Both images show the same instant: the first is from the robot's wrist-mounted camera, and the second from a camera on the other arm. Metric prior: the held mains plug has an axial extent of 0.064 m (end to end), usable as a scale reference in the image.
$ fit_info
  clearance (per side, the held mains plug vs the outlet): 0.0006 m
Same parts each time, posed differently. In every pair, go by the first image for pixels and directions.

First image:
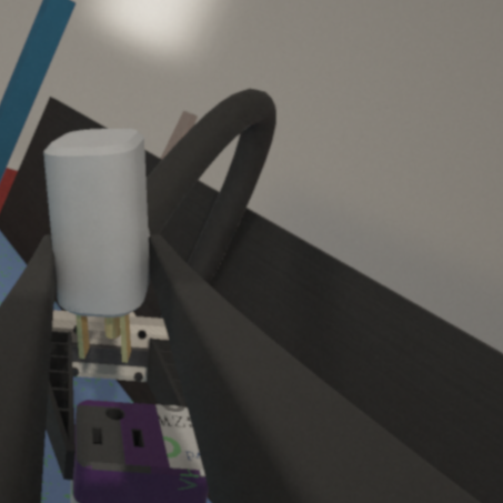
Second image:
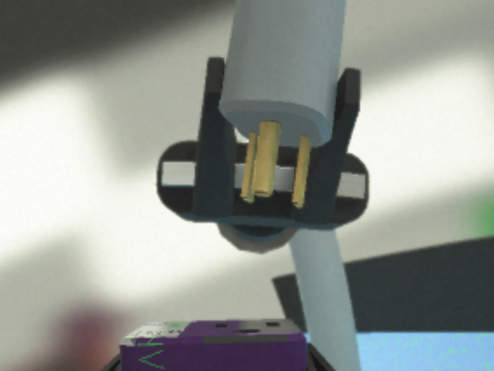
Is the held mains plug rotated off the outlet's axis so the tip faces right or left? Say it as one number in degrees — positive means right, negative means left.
9

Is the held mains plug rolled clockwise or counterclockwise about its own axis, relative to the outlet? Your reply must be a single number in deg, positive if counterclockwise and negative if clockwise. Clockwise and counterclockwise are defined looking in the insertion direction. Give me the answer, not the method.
-16

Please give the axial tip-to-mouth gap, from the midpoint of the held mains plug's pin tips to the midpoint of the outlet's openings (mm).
29.9

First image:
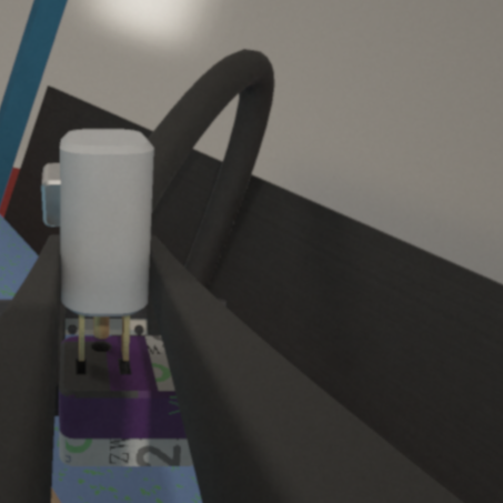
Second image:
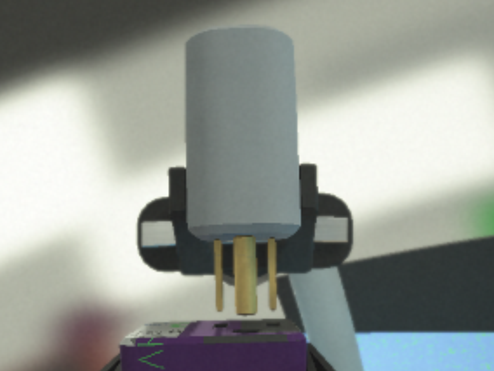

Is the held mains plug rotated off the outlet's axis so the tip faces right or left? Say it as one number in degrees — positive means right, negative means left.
0

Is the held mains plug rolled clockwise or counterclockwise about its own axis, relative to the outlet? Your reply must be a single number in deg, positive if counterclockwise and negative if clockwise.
0

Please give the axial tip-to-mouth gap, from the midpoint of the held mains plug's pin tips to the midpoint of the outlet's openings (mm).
3.6

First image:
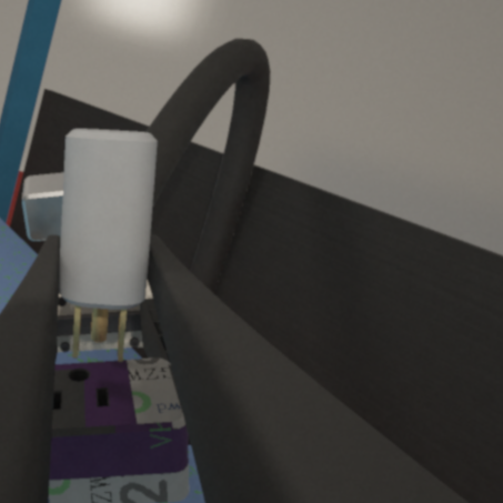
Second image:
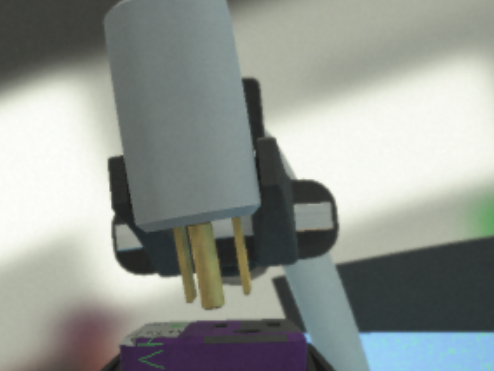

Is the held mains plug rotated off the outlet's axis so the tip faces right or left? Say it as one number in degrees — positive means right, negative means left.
-7

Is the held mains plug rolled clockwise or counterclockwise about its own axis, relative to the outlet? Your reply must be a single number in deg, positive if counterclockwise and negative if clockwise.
-4

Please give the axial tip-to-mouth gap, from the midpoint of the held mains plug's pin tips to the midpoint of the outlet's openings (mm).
6.9

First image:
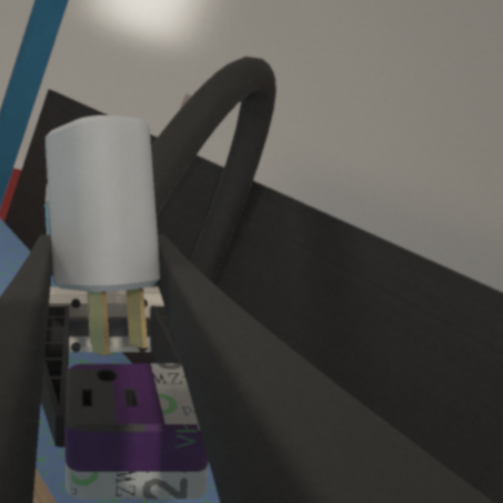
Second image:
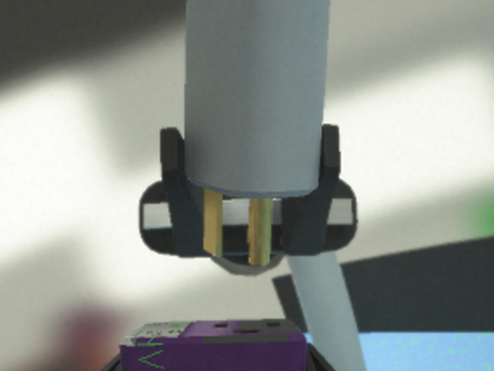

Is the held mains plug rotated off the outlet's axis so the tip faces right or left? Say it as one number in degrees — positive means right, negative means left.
5

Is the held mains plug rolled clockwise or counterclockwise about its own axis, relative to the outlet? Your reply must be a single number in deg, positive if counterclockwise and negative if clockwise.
32

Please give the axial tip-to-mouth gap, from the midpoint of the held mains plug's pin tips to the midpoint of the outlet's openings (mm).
16.6

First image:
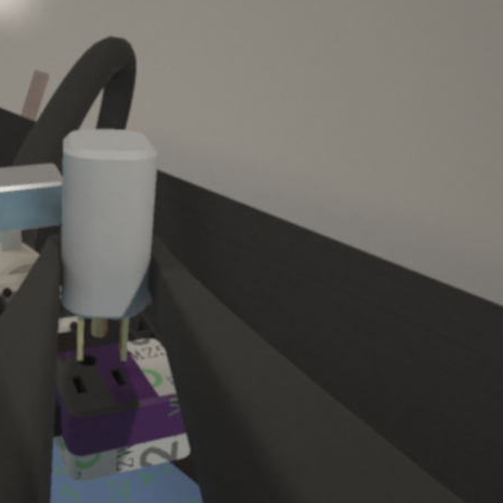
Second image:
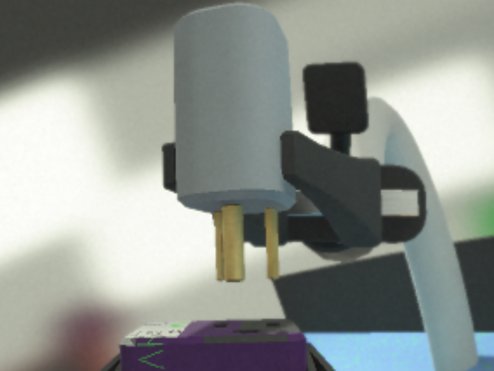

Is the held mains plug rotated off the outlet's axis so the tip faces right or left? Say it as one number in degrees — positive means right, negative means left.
-1

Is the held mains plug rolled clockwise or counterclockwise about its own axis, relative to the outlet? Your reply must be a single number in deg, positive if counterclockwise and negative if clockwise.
-16

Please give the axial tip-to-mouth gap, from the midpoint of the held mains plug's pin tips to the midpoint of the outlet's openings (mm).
10.8

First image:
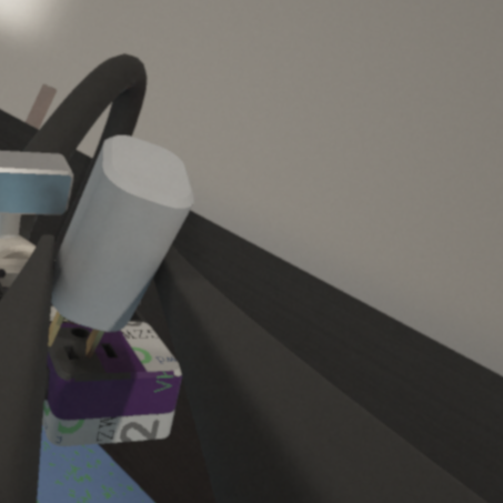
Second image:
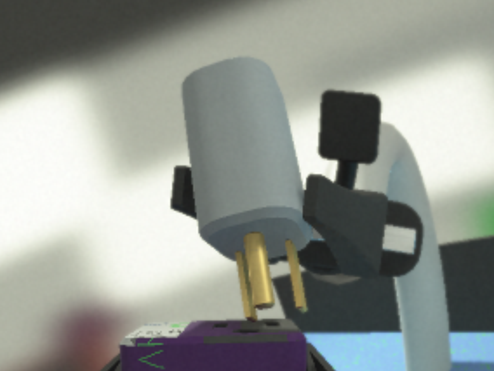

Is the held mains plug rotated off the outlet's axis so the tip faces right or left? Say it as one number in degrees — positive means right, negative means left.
-13

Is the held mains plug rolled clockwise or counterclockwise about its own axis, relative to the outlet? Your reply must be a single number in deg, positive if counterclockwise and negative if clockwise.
-16

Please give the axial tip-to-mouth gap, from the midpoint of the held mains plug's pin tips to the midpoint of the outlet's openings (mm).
3.5
